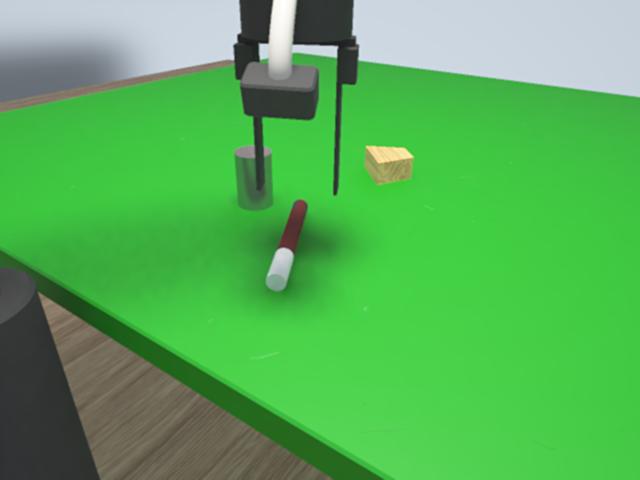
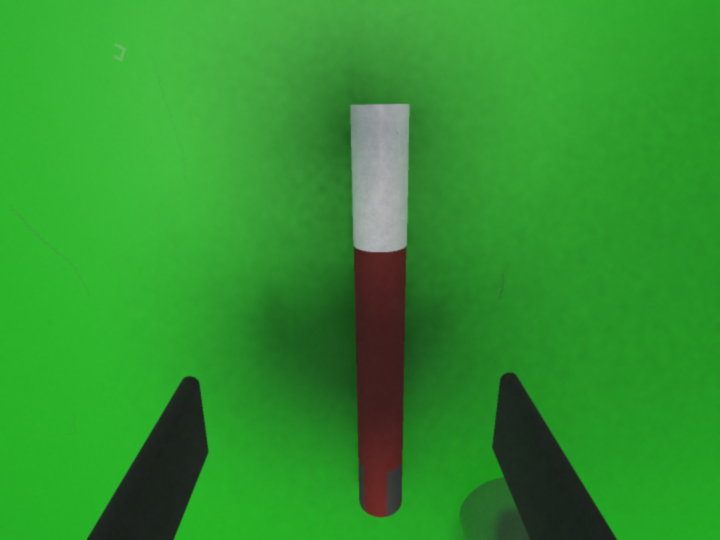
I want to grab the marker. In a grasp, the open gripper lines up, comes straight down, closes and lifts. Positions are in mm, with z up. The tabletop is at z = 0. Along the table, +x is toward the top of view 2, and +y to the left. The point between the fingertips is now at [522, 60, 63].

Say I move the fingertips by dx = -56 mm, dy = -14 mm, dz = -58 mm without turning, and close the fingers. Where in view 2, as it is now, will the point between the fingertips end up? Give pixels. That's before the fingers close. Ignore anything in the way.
[388, 441]

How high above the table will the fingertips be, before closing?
5 mm

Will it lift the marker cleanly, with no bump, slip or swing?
Yes.
